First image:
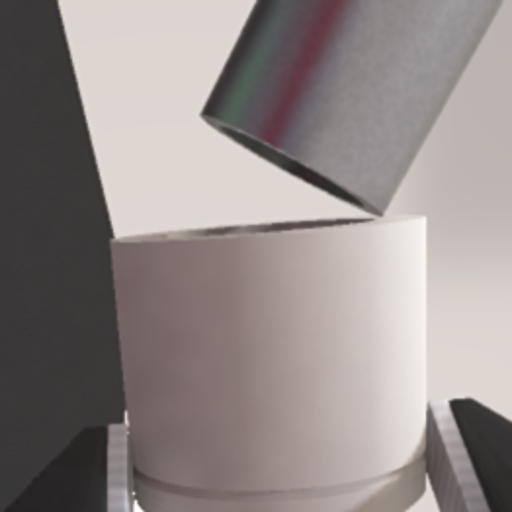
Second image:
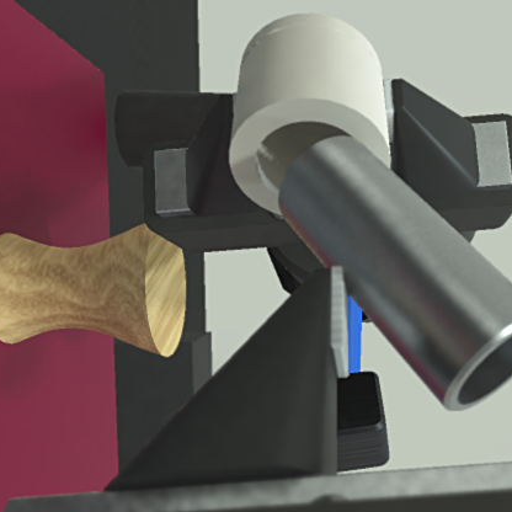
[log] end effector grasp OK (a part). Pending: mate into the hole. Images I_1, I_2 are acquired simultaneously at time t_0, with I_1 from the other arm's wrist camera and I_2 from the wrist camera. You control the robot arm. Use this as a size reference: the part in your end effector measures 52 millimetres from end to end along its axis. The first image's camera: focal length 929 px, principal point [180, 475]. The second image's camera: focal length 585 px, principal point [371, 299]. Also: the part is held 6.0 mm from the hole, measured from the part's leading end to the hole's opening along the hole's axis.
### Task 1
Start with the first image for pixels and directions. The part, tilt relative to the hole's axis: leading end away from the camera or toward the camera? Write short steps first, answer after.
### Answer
If it were straight, the part would be seen about 91° from end-on
It's seen about 94° from end-on
Its tail end leans 94 - 91 = 3° away from the camera, so its leading end points toward the camera
So: Toward

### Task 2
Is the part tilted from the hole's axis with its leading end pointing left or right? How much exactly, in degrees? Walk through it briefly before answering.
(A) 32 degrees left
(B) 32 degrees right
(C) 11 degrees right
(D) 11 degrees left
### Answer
Leading end at [291, 166]
10 mm back along its center line: [339, 76]
If it were straight, that would be at [287, 64]
The difference has a component of 52.0 px right
At about 9.85 px/mm, that's 52.0 / 9.85 = 5.3 mm
Its tail end leans asin(5.3 / 10) = 32° that way, so its leading end points left
So: A

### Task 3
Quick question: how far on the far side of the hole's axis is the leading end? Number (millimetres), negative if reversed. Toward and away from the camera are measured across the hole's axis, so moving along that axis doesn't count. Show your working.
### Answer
The first image: leading end at [291, 166], hole at [265, 227]
The second image: leading end at [325, 184], hole at [311, 166]
Let g be the gap along the axis, d the offset away from the first image's camera, and s the offset to the right in the first image
s ≈ 3.1 mm
In the first image it looks 6.0 mm out along the axis: 1.0 g + 0.04 d = 6.0
In the second image it looks 3.6 mm out along the axis: 0.68 g - 0.74 d - 0.03 s = 3.6
Solving: g = 6.0 mm, d = 0.5 mm
So: 0.5
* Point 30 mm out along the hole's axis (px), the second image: [310, 280]
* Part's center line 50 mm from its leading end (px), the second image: [491, 357]
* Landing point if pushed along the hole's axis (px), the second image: [325, 164]
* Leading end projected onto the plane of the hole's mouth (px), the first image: [293, 225]
